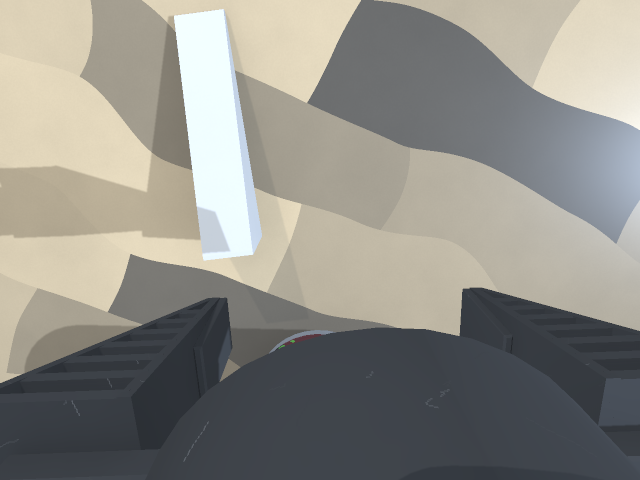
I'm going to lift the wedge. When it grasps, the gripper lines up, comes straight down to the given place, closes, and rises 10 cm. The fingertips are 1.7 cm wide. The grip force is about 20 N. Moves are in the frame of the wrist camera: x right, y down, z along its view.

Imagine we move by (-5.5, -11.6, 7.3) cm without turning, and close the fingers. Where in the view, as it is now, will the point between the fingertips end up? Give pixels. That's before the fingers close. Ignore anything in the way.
(221, 47)

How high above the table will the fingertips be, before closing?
0.5 cm

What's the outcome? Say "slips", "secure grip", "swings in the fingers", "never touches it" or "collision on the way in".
secure grip

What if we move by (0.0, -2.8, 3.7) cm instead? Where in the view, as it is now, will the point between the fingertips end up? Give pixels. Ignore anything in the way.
(339, 230)

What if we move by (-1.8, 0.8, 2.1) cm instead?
(292, 329)

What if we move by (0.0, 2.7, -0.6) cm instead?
(346, 414)

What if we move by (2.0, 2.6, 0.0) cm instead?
(411, 402)
